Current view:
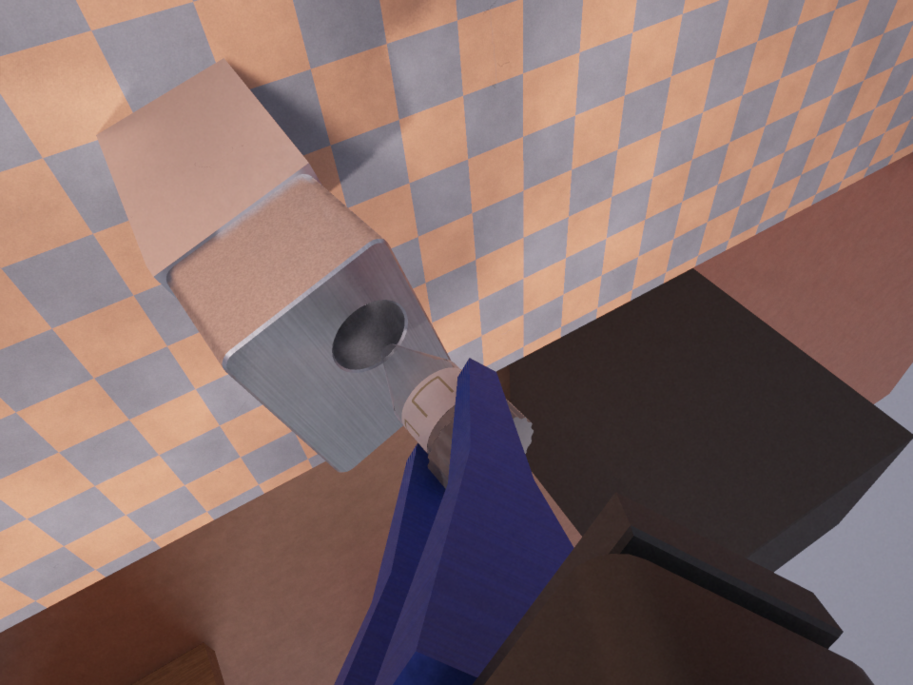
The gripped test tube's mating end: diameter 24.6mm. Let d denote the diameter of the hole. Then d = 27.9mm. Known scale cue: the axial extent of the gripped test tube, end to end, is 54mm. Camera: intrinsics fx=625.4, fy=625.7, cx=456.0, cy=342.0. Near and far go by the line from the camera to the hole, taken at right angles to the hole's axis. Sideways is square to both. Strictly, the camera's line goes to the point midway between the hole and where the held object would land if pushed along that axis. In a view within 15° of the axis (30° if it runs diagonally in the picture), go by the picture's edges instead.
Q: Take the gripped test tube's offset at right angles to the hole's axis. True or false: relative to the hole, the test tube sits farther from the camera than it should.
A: True
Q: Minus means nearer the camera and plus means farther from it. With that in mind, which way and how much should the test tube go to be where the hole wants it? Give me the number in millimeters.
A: -2.3 mm
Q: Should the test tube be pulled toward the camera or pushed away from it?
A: pulled
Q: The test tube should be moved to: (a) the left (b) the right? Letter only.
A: a
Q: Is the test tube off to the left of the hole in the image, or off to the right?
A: It's off to the right.
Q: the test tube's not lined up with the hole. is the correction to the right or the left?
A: to the left
